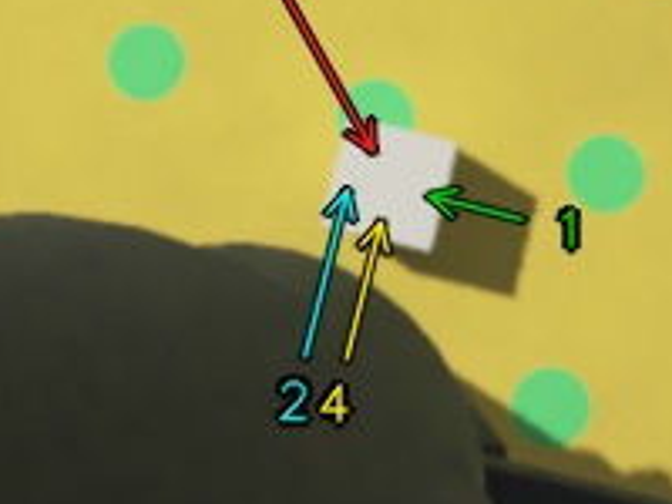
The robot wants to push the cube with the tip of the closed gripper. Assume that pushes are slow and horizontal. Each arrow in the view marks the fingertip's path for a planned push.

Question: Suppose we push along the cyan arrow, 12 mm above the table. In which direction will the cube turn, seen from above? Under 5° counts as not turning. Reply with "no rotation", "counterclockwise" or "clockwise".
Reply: clockwise
